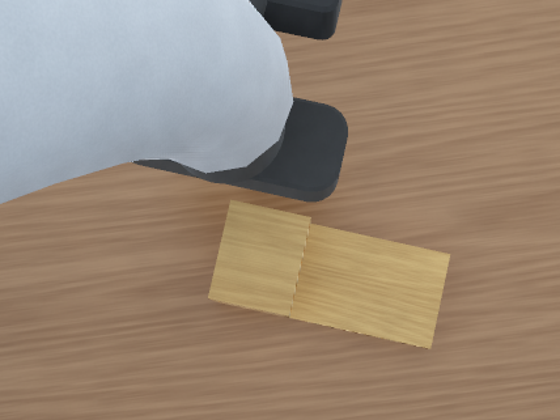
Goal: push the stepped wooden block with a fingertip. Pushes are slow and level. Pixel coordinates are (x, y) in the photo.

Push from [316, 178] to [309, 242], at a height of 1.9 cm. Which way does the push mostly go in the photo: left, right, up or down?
down

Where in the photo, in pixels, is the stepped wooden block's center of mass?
[305, 271]

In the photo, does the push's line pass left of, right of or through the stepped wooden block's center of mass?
Through it

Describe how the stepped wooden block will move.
It slides along with almost no turn.
